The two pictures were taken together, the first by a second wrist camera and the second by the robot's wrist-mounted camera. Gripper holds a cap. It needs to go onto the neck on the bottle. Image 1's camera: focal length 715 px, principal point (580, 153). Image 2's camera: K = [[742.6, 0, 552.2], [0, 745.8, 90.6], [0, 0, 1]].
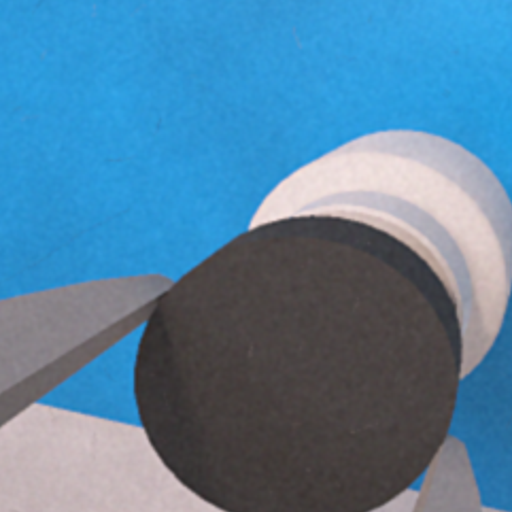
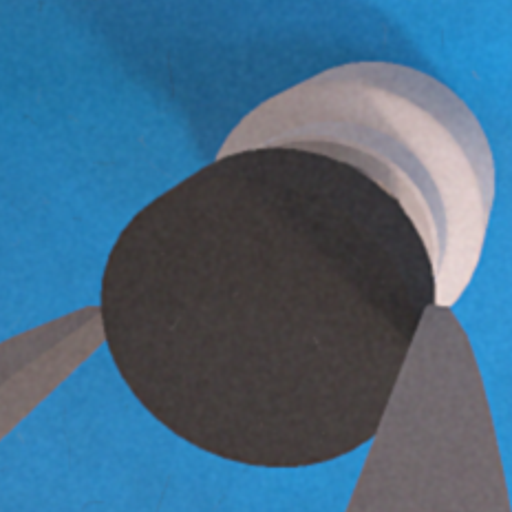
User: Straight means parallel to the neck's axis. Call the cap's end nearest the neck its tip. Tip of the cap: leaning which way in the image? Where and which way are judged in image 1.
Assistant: Left
